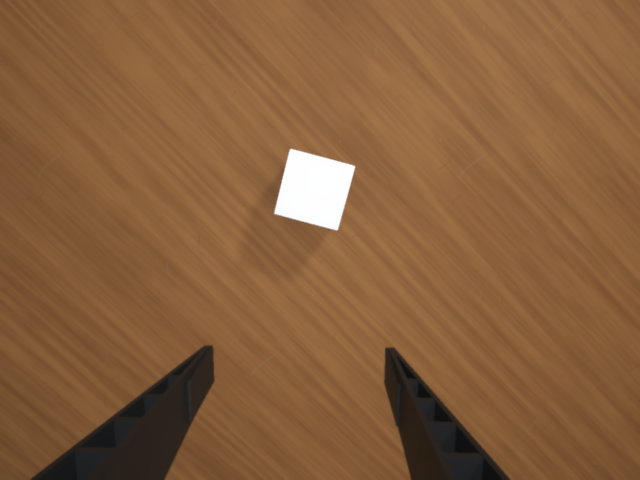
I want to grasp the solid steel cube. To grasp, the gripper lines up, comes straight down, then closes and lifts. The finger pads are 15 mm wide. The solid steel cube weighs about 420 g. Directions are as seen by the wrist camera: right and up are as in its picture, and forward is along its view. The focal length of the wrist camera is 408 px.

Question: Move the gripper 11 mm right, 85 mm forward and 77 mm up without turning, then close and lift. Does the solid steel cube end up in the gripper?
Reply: Yes
